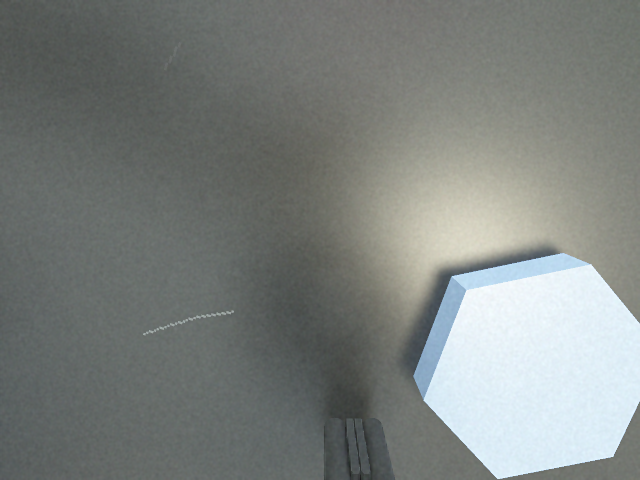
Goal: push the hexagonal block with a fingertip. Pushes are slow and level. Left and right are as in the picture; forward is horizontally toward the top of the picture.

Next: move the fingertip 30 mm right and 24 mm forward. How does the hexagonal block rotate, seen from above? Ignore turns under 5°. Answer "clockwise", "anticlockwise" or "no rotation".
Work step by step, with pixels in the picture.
The push goes from (352, 447) to (472, 361).
In the picture, it goes mostly right.
The center of mass is at (530, 364). Projected to the push's height, it's at (534, 368).
The push's line passes above the center of mass.
Pushing right, above the center of mass, turns it clockwise.
Answer: clockwise

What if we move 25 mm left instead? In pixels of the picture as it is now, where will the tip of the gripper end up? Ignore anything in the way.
(255, 448)

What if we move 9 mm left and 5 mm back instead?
(316, 466)
